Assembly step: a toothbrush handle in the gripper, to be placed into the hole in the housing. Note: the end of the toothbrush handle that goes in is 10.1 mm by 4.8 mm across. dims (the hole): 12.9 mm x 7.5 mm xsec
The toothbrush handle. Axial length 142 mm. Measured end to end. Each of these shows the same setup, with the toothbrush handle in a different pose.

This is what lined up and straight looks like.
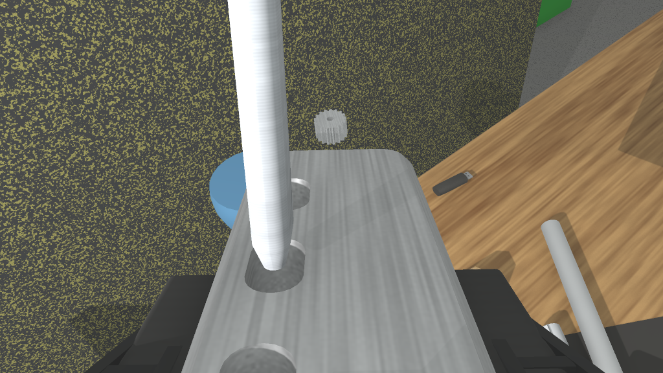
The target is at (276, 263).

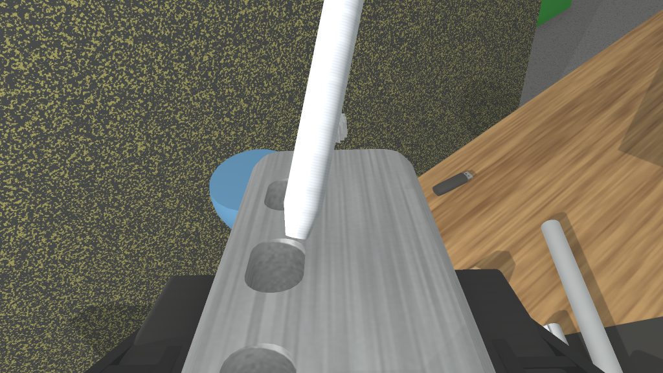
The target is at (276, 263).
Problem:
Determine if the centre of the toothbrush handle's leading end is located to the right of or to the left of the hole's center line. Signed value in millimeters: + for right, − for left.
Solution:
2.9

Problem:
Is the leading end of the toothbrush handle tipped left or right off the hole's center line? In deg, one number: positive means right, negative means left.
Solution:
-15

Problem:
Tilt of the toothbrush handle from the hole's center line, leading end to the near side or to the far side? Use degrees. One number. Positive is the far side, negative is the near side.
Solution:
-22
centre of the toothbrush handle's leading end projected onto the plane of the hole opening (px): (298, 262)
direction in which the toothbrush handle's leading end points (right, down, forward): [-0.20, 0.98, 0.02]

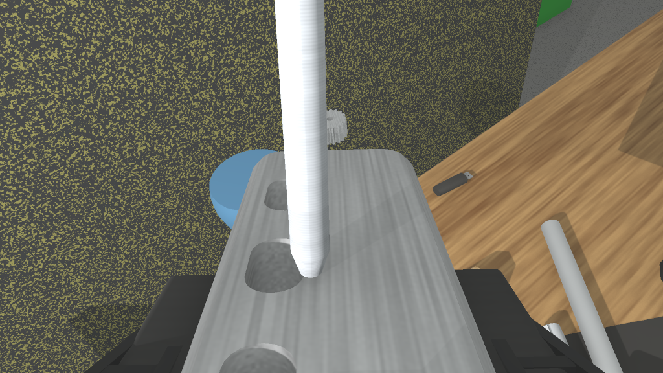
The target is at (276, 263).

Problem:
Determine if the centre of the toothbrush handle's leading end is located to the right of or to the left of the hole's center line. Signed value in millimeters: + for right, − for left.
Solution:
4.5

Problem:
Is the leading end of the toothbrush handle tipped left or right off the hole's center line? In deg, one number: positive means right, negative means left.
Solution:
0

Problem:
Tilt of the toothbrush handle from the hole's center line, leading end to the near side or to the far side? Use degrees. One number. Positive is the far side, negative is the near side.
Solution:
2
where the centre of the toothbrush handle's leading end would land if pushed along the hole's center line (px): (310, 265)
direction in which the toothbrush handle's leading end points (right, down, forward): [0.02, 0.89, 0.45]

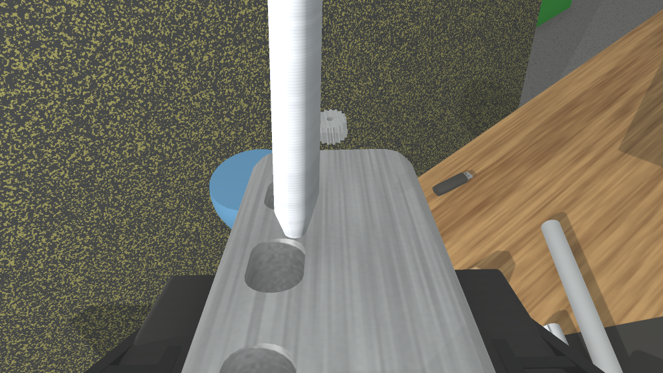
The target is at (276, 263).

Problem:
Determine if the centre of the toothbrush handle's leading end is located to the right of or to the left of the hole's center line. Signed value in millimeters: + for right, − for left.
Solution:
3.2

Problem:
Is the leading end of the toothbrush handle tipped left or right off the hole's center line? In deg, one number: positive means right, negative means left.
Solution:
-2

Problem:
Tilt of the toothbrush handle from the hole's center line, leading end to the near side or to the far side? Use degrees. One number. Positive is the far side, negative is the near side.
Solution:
3
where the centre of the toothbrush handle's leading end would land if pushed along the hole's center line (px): (298, 244)
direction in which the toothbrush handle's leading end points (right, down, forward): [-0.03, 0.88, 0.47]

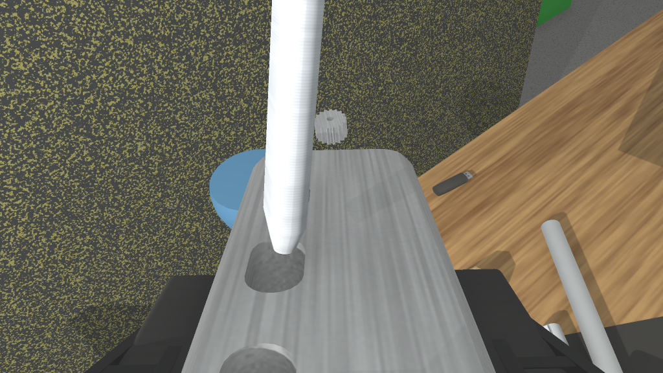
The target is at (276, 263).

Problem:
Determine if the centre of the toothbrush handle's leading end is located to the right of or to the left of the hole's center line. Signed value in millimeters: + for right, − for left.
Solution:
1.0

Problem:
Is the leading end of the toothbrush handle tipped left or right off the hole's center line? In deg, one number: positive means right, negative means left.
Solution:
-7

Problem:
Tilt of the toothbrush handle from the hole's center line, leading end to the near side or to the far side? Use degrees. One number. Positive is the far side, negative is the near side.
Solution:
0
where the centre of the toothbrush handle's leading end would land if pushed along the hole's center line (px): (283, 253)
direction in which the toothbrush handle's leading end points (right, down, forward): [-0.09, 0.91, 0.40]

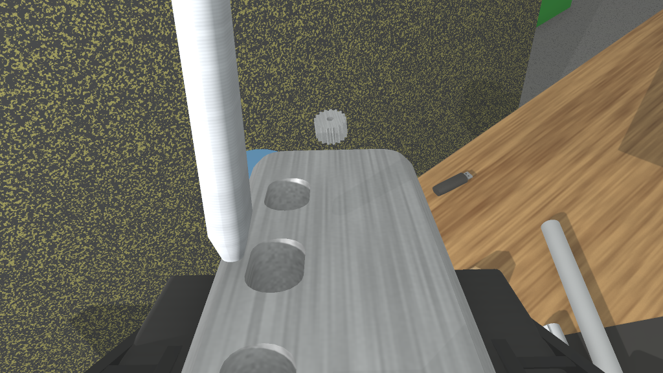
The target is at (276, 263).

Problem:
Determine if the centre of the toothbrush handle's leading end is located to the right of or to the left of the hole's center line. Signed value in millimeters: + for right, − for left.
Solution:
-5.2

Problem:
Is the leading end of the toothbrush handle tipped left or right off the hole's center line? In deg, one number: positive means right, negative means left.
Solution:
0

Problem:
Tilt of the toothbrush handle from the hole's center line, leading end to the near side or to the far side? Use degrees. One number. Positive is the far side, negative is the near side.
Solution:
1
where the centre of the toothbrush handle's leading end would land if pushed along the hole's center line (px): (236, 264)
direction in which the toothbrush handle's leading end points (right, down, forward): [0.03, 0.90, 0.44]

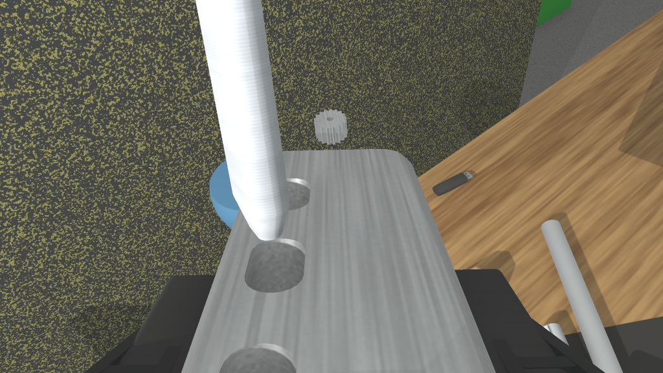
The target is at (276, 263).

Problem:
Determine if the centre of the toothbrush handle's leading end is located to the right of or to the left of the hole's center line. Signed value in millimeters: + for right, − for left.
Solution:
-1.0

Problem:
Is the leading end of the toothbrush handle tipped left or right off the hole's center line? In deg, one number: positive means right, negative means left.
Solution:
4
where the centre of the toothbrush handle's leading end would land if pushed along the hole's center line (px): (269, 281)
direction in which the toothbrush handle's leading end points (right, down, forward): [0.09, 0.90, 0.42]

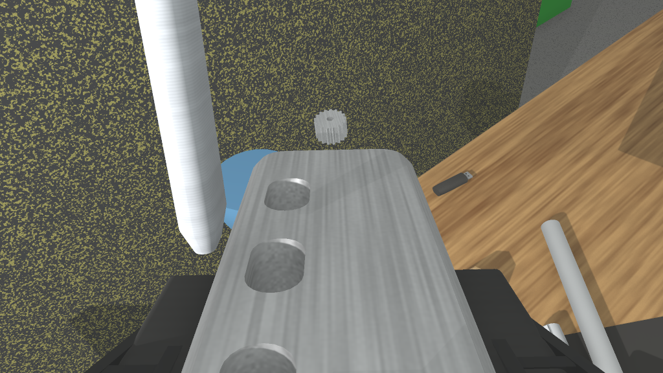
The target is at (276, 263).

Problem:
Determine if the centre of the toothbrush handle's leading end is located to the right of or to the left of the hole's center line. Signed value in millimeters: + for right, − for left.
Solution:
-8.5

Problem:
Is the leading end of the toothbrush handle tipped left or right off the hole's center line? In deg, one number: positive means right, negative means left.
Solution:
1
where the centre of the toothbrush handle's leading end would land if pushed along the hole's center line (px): (210, 256)
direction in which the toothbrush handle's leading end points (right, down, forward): [0.04, 0.91, 0.42]
